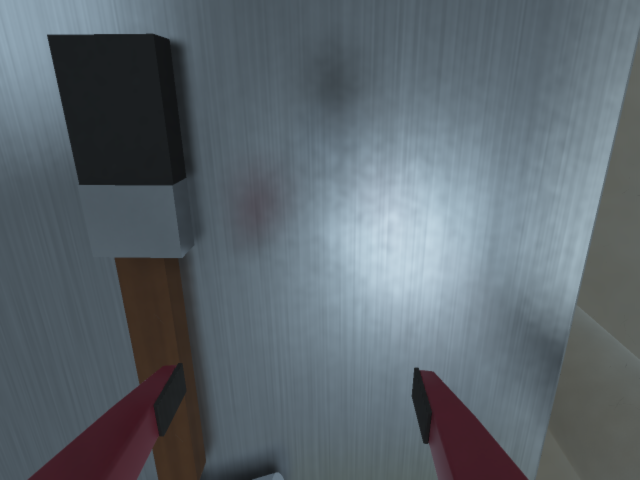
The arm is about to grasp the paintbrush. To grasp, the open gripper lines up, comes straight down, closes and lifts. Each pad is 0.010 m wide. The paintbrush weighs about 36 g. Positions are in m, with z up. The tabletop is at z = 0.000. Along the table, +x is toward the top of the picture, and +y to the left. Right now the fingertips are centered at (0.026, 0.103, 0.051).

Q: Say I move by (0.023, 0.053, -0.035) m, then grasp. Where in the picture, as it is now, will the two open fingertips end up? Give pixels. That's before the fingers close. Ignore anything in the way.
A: (62, 249) and (242, 251)

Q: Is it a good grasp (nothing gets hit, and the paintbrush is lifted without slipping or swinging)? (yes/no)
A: no

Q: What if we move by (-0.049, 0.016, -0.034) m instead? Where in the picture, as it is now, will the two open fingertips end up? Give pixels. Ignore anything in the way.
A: (190, 417) and (346, 421)

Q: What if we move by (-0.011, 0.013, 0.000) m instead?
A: (144, 408) and (363, 413)

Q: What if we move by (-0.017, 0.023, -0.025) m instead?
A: (152, 365) and (329, 369)
